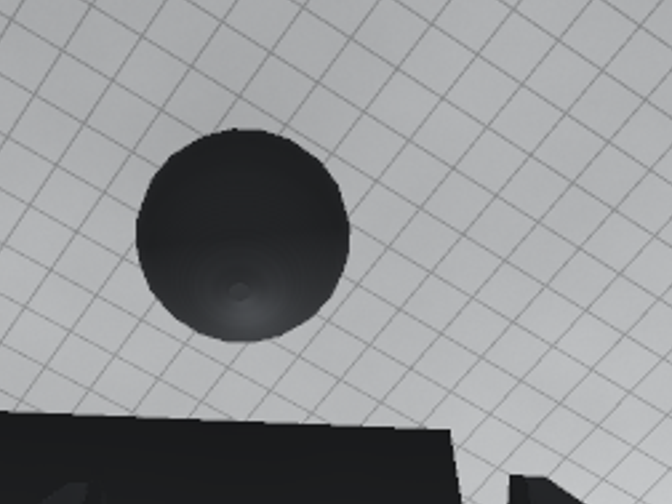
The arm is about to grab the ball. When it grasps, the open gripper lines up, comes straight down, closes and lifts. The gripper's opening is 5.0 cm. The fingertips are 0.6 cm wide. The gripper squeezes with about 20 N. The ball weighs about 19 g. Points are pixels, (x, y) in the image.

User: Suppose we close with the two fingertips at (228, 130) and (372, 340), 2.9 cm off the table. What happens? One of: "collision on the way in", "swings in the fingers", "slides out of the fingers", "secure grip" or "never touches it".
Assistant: slides out of the fingers
